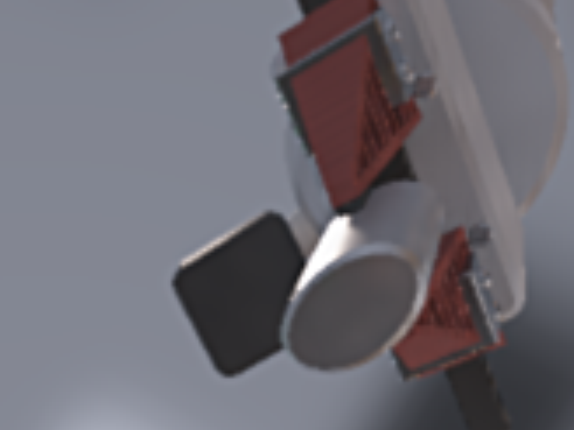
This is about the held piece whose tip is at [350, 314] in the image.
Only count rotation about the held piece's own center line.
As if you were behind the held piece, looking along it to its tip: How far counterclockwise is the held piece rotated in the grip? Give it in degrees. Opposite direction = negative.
-16

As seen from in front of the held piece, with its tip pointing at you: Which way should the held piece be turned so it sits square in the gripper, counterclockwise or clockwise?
Clockwise
